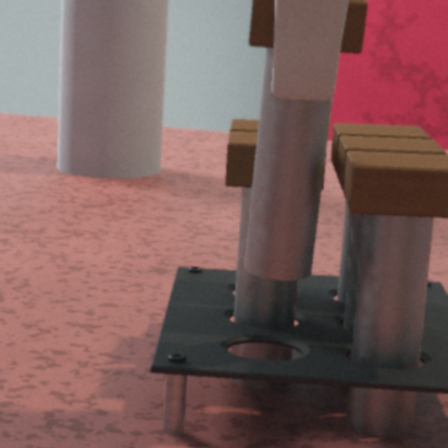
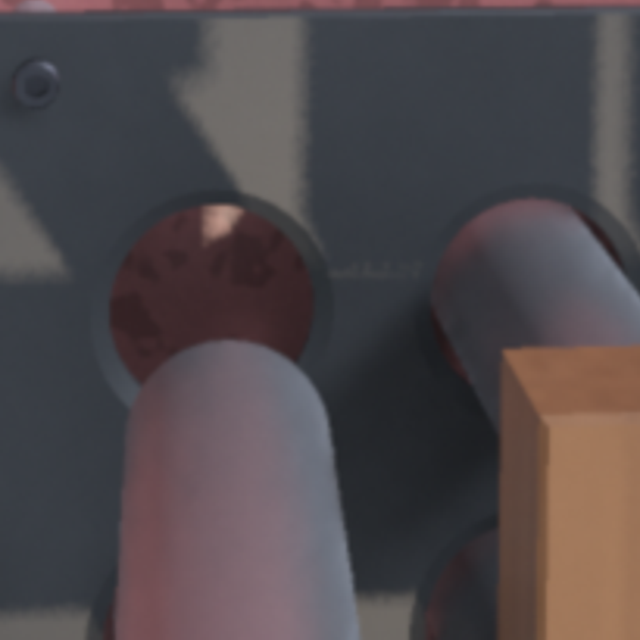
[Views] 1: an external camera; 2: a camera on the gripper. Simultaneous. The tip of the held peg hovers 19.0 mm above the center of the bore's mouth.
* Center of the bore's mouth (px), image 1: (264, 347)
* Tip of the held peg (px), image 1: (277, 269)
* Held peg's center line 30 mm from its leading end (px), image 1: (292, 141)
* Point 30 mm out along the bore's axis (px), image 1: (273, 221)
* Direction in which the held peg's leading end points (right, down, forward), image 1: [-0.04, 0.94, 0.33]
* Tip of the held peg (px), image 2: (227, 441)
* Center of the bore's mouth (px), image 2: (212, 313)
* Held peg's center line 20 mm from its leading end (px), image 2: (235, 601)
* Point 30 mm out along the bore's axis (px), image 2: (256, 492)
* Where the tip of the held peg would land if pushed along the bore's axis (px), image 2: (202, 334)
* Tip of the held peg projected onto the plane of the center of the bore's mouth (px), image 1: (272, 348)
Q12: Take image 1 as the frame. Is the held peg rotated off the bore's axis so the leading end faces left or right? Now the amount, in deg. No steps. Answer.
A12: Left, 2°
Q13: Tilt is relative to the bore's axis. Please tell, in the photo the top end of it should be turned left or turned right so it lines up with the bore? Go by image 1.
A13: left
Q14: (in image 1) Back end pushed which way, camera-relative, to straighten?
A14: Away from the camera.
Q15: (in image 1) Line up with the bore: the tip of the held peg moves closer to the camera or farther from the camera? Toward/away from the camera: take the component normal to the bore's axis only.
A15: Farther
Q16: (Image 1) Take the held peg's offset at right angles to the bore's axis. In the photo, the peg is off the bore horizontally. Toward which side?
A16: The right side
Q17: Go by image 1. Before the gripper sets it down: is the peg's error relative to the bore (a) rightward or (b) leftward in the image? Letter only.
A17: a
